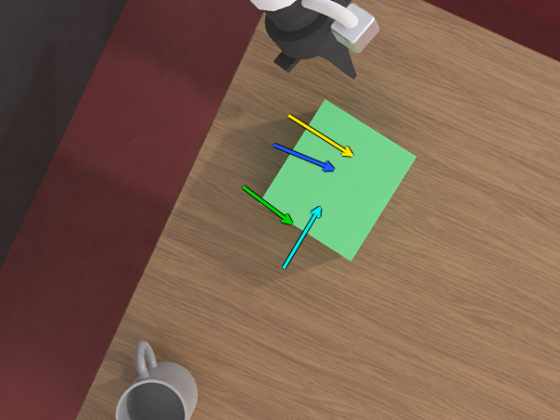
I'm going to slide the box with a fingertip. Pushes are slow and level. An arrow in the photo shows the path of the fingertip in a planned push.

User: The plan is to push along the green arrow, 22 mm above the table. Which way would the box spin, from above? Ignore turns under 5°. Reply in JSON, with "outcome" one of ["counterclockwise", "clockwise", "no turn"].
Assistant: {"outcome": "counterclockwise"}
